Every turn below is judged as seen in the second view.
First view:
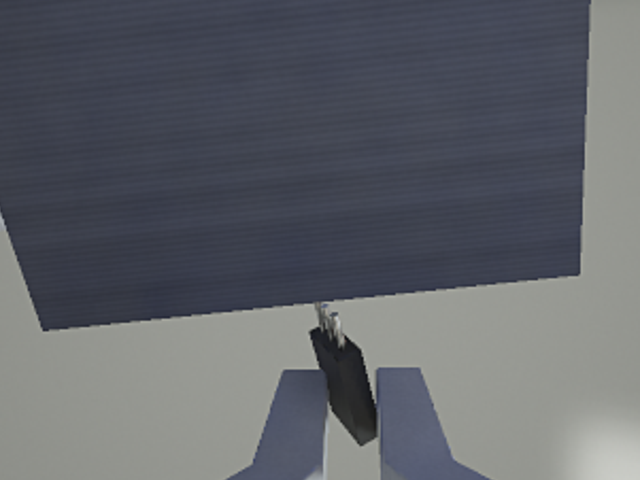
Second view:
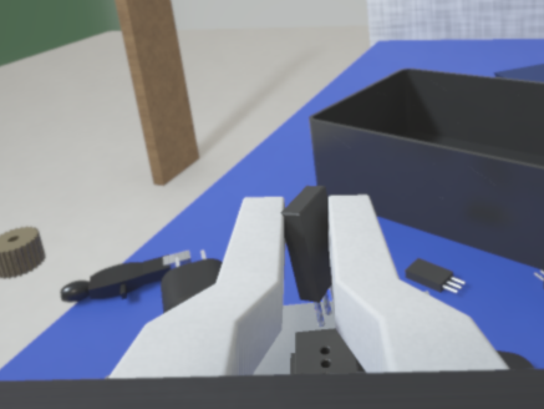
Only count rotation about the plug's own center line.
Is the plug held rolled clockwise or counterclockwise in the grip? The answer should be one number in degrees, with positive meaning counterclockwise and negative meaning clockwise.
-27
